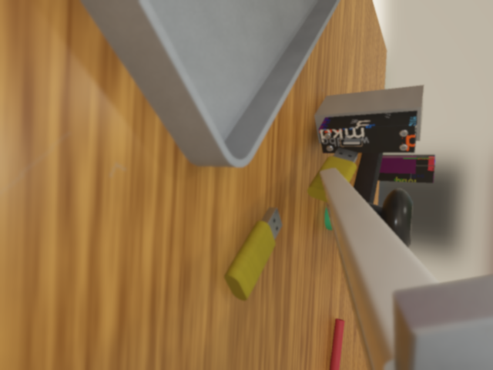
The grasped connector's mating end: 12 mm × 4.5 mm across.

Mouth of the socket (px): [351, 142]
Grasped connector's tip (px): [347, 153]
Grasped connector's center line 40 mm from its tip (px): [324, 192]
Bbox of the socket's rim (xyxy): [340, 138, 361, 146]
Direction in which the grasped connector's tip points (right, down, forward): [0.52, -0.58, 0.63]
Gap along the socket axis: 0.78 cm
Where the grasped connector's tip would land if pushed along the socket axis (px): [350, 146]
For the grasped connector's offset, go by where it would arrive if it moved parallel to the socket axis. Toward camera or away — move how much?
2.5 mm toward the camera.
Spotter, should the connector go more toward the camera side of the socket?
Yes
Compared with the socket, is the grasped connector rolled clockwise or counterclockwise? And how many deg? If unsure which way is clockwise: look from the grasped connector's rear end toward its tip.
Clockwise, 15.3°
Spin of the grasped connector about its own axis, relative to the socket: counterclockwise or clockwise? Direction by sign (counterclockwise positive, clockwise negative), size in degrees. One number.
-15.3
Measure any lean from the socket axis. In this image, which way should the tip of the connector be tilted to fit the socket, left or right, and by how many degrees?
Left, 5.0 degrees
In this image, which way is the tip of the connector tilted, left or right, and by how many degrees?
Right, 5.0 degrees
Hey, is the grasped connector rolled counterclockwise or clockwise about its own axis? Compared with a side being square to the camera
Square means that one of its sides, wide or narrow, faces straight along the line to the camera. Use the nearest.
Counterclockwise
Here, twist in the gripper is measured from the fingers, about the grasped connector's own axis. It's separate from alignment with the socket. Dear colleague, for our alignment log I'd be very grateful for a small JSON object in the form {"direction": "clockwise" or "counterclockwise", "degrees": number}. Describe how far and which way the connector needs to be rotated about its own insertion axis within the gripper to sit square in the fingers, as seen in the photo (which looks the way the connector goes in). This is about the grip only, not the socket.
{"direction": "counterclockwise", "degrees": 15.2}
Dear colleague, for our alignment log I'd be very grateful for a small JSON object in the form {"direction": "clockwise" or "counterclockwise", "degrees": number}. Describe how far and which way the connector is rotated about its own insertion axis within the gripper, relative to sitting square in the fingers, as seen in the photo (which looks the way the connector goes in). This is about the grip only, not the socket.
{"direction": "clockwise", "degrees": 15.2}
